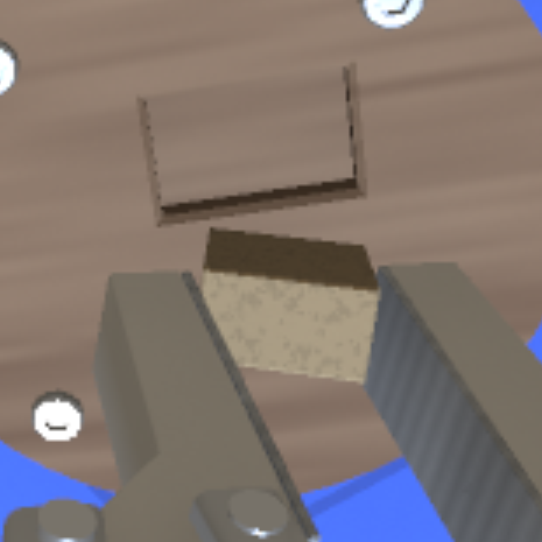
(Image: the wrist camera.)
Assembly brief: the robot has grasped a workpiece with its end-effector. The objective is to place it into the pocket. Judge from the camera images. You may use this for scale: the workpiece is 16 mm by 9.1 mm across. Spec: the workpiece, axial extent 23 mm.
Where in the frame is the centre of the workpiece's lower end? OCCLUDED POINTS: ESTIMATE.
(279, 276)
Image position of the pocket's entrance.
(252, 146)
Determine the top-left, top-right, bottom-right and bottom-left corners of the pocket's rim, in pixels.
(145, 101), (347, 68), (359, 191), (162, 219)
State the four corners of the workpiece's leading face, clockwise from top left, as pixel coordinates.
(209, 227), (364, 244), (351, 327), (198, 307)
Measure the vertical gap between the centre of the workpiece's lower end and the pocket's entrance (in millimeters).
9 mm
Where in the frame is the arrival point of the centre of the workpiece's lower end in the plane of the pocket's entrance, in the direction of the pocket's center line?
(271, 242)
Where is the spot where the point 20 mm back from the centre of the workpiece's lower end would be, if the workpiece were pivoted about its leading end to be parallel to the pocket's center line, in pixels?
(301, 367)
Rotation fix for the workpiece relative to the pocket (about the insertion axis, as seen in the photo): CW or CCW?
CCW
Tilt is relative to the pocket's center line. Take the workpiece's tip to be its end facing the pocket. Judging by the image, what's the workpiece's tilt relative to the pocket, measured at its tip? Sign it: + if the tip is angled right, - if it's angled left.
2°
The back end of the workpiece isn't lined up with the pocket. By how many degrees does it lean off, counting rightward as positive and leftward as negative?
-2°
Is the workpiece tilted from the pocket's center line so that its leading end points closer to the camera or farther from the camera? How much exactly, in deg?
farther, 15°
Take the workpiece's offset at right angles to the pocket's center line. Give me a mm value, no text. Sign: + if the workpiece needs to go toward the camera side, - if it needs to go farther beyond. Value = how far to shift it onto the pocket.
12
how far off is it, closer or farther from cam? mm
farther, 12 mm
